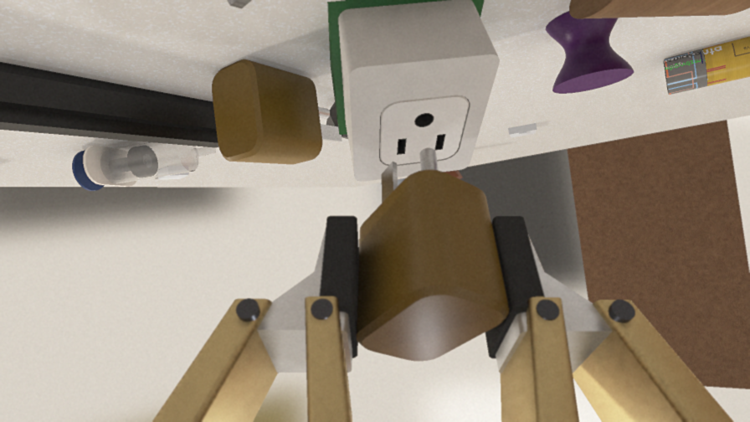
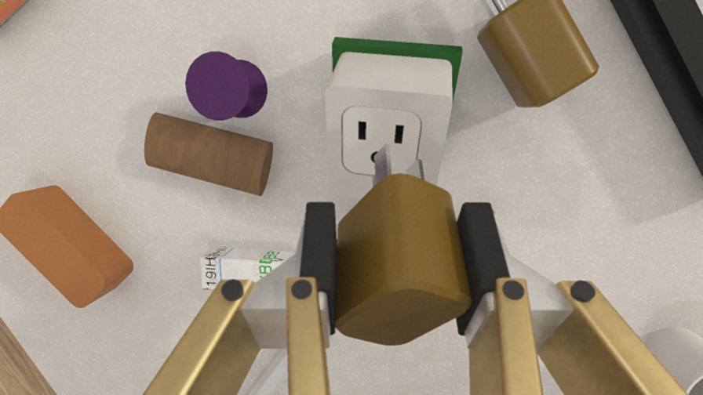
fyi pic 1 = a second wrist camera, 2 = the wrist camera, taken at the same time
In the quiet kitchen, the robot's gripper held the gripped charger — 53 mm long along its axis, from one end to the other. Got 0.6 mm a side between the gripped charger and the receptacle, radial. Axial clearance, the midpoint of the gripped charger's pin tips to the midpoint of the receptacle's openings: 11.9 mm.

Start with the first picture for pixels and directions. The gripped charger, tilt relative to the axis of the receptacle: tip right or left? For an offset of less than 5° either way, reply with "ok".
right

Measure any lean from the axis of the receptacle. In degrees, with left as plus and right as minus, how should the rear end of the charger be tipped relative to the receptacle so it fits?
-7°

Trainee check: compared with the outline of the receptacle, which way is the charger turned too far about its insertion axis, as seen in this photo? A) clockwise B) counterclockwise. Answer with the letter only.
A

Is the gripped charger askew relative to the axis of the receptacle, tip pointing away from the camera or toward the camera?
away

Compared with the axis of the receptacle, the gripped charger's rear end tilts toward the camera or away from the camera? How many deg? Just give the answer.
toward, 9°

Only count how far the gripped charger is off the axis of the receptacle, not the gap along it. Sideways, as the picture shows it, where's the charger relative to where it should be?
Too far left

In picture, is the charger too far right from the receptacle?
No
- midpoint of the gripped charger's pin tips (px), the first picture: (416, 165)
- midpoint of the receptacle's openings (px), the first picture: (422, 133)
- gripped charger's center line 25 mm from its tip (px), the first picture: (421, 231)
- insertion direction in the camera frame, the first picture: [-0.15, -0.83, 0.53]
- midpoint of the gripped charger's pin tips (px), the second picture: (388, 166)
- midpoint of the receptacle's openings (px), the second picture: (379, 144)
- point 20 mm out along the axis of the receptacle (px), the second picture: (372, 181)
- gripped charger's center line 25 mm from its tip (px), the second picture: (393, 228)
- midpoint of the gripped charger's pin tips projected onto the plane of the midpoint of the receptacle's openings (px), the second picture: (392, 145)
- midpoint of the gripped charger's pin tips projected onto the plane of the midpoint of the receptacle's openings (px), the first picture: (408, 135)

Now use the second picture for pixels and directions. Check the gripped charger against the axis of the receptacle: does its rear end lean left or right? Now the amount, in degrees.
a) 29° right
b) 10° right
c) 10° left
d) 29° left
b

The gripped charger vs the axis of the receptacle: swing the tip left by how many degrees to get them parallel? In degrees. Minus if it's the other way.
-10
